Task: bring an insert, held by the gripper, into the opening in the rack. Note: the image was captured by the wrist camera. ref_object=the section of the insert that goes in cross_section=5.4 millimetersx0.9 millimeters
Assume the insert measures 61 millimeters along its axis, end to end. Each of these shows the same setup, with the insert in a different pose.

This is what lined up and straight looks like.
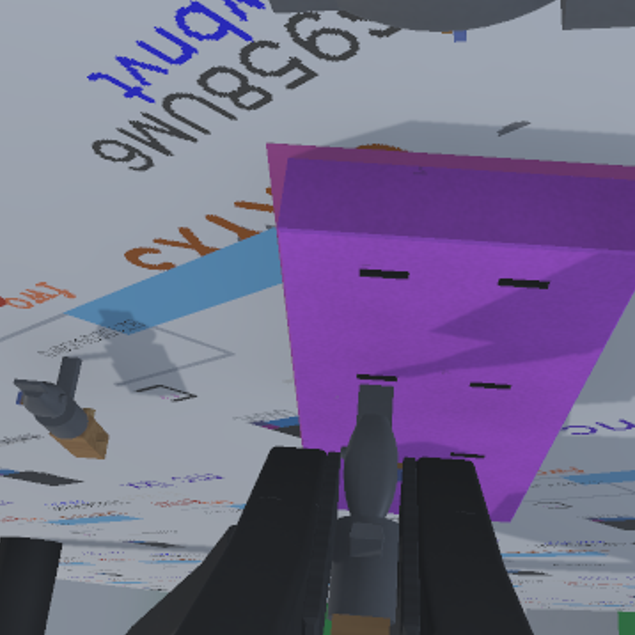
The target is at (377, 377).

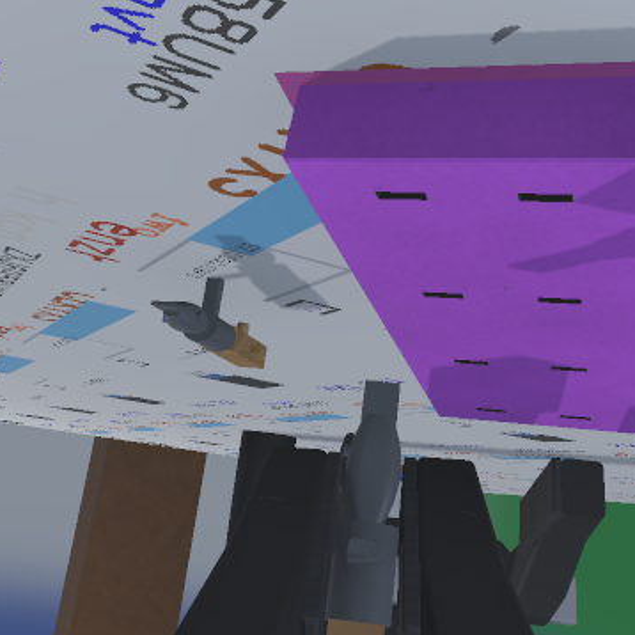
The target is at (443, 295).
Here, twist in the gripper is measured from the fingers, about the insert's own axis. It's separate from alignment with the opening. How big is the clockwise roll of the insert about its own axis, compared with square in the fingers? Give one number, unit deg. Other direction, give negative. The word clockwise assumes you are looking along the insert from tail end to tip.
0
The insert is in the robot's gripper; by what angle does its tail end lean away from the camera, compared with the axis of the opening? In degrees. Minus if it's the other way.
-1
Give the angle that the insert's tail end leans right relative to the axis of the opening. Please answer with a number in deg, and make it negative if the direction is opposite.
2
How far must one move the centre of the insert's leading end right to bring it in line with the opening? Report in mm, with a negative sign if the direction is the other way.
7.3
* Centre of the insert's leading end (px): (382, 382)
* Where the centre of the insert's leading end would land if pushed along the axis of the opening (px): (395, 299)

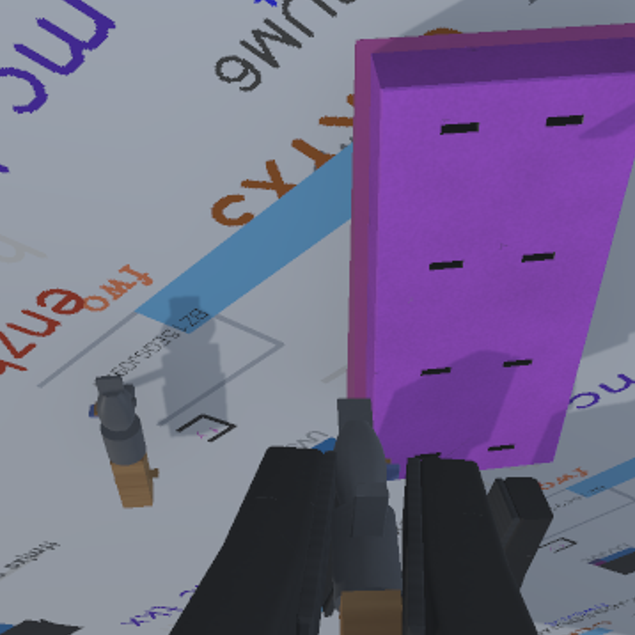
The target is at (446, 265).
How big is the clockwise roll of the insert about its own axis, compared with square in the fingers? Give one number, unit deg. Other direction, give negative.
2
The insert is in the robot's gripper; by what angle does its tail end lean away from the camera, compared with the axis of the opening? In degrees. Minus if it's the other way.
-4
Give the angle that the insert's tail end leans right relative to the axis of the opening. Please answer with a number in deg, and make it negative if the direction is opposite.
-3
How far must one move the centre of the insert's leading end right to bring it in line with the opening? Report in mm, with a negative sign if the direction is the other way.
20.6
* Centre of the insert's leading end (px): (353, 399)
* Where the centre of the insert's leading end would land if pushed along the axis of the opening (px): (334, 275)

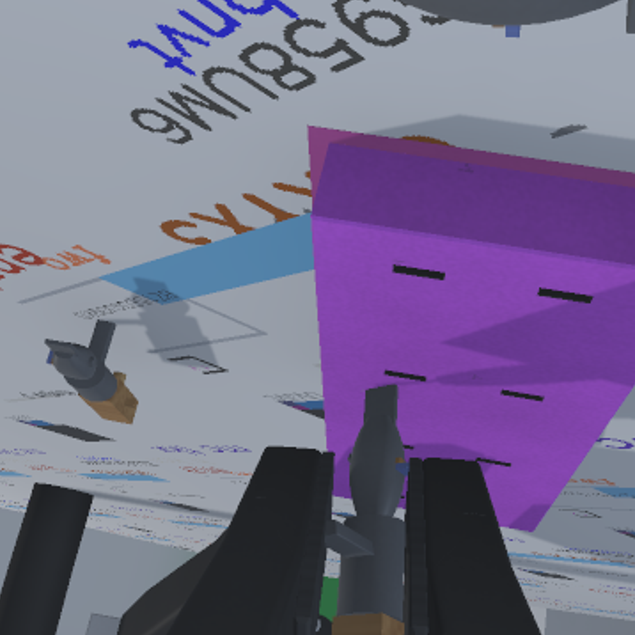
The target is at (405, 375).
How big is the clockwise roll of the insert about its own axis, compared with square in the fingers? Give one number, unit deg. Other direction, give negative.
-31
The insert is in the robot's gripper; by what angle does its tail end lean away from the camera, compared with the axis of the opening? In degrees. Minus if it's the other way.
-3
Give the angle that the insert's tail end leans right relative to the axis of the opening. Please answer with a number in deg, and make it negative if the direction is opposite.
6
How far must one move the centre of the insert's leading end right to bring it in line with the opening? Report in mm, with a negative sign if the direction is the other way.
3.2
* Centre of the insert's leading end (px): (381, 387)
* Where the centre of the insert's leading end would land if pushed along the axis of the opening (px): (382, 384)

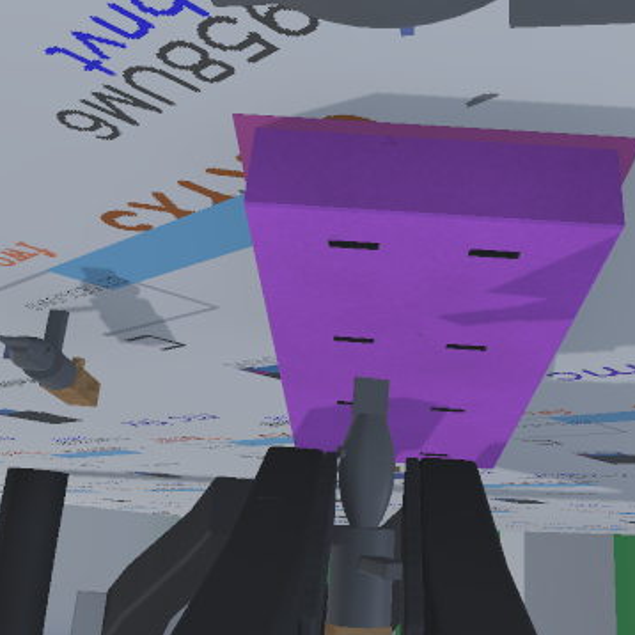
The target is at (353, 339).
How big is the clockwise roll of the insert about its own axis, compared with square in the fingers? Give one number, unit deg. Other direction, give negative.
23
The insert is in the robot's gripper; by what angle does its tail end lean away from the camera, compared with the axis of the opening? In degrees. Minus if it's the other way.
14
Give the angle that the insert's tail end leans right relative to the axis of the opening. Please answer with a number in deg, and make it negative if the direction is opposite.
1
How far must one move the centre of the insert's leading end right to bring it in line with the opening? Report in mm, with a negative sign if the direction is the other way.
-3.2
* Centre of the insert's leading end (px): (371, 378)
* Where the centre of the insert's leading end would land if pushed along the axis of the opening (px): (374, 333)

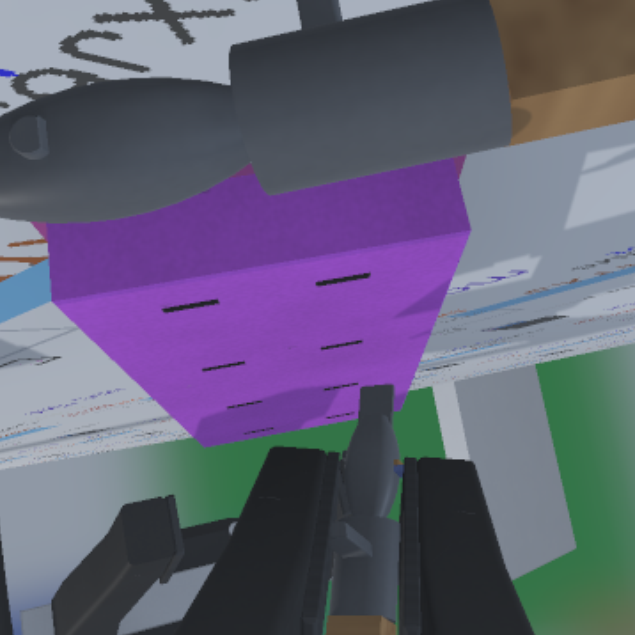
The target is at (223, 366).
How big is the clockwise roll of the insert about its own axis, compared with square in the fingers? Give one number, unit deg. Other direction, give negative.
-21
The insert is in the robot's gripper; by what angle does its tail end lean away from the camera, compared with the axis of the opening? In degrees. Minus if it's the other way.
-13
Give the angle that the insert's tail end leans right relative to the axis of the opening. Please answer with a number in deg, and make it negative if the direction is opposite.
-15
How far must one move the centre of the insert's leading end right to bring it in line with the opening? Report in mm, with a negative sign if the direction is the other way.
-22.4
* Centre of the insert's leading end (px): (377, 386)
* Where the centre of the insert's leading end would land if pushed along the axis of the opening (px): (370, 351)

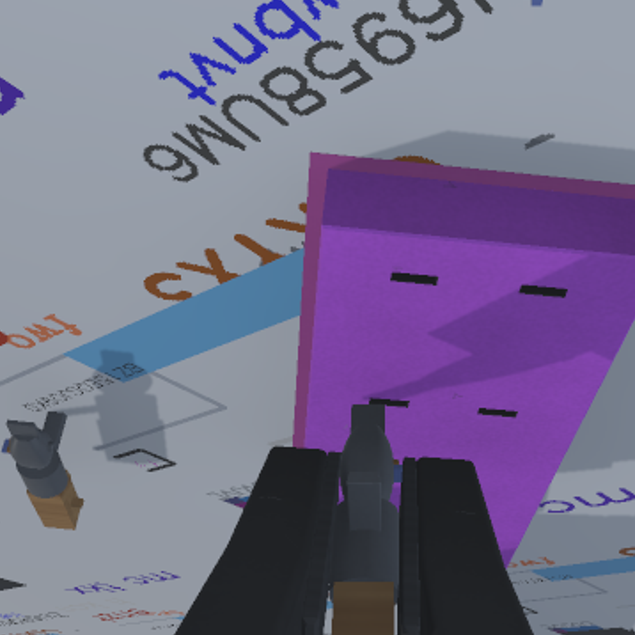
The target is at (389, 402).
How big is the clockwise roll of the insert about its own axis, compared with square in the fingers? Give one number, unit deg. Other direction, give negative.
-3
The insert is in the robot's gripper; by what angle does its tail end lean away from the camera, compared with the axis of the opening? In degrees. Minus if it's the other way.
-13
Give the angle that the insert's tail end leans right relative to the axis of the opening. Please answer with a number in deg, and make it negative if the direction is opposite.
1
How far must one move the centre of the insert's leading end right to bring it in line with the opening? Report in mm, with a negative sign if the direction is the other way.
3.3
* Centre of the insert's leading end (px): (368, 405)
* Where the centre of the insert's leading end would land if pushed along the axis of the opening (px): (368, 401)

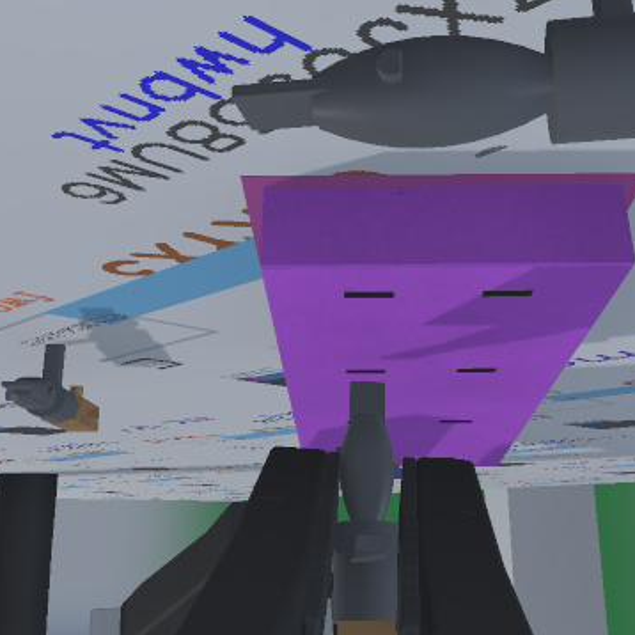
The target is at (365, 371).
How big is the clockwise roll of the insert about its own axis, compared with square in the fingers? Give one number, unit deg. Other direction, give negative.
2
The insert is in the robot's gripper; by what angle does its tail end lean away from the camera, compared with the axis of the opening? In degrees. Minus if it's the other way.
-2
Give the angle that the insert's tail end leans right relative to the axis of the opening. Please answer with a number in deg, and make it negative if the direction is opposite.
-1
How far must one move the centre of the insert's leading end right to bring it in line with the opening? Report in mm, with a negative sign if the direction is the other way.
-0.2
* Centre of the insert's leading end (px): (367, 382)
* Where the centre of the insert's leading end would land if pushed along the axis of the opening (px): (367, 364)
